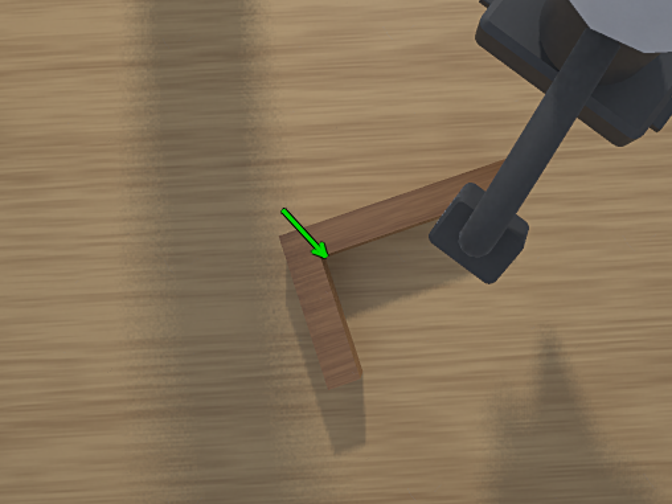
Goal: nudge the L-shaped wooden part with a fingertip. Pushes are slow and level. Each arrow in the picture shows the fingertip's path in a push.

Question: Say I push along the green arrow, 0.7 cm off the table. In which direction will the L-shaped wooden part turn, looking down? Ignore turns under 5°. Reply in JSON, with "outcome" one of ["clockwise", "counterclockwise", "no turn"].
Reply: {"outcome": "counterclockwise"}
